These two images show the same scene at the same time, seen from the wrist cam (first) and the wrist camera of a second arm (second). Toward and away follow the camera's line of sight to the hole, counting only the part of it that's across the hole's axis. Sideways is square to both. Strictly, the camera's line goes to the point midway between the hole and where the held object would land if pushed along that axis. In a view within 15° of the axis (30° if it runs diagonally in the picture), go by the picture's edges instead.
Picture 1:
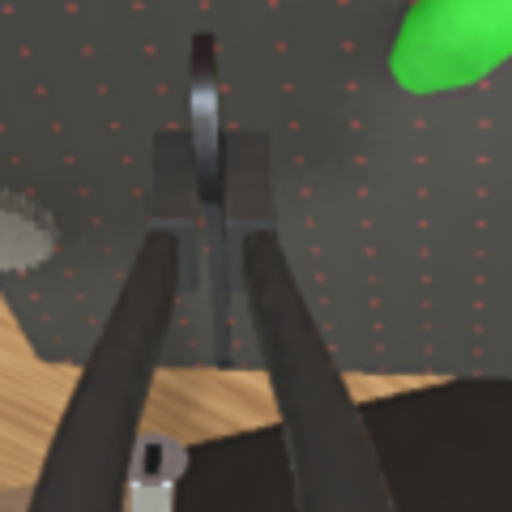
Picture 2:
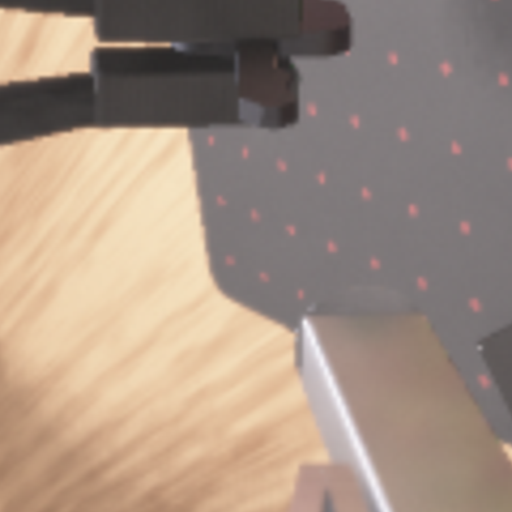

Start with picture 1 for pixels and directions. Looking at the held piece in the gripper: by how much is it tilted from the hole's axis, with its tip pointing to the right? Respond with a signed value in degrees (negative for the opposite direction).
3
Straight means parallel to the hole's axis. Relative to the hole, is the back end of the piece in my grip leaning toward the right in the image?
No
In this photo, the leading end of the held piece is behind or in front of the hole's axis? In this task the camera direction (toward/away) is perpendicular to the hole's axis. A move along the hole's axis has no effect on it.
in front
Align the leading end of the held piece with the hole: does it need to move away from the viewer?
yes
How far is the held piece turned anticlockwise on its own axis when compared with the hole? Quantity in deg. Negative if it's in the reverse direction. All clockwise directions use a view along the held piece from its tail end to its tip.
0
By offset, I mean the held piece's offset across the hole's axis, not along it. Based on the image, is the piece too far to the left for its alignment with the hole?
No
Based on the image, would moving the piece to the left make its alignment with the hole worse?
No
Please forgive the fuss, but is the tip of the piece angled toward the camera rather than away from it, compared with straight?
Yes
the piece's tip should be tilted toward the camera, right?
no
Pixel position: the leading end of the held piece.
(224, 364)
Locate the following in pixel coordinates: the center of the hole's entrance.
(152, 459)
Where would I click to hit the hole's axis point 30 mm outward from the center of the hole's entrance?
(148, 323)
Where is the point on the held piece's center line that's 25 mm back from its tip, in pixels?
(214, 226)
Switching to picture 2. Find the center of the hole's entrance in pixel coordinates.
(362, 348)
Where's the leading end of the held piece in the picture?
(270, 117)
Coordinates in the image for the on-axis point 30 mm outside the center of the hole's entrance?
(295, 210)
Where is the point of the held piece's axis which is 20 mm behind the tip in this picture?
(264, 68)
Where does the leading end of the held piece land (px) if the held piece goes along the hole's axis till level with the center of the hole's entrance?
(322, 217)
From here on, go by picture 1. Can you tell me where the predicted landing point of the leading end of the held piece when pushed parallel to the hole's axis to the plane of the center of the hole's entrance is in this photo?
(223, 477)
